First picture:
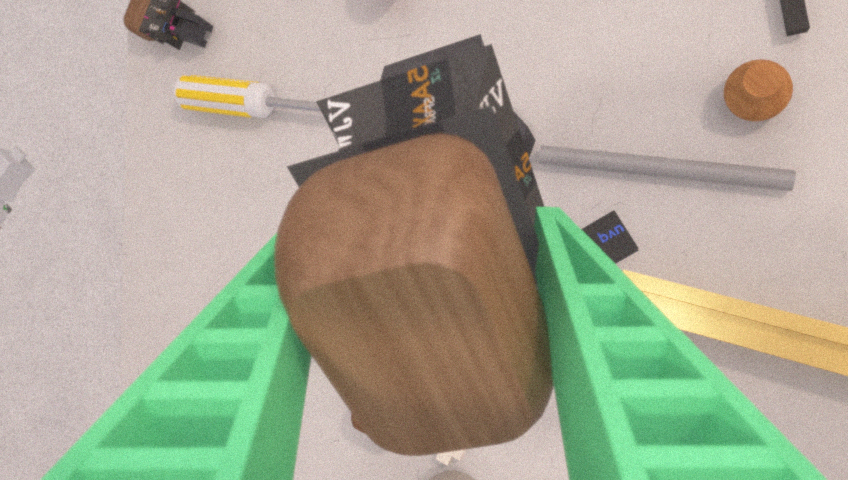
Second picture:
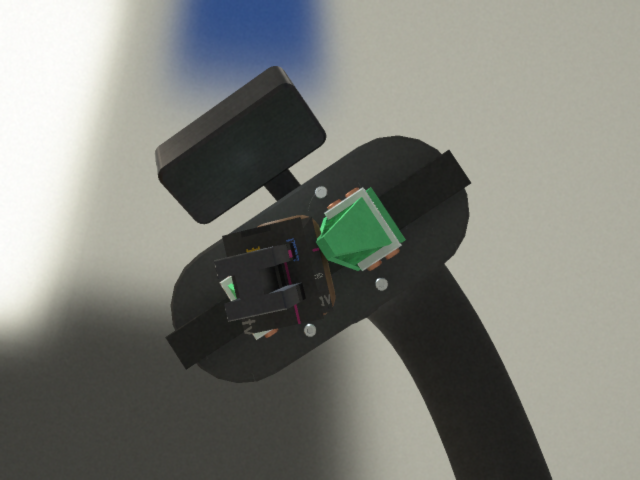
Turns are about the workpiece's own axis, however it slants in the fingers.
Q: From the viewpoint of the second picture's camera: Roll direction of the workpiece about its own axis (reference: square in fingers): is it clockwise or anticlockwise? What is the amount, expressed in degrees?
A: 20° clockwise

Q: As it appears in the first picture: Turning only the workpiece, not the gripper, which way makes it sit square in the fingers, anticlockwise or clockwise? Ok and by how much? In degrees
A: 20° clockwise

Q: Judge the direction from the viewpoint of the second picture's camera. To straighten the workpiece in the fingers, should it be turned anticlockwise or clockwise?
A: Anticlockwise
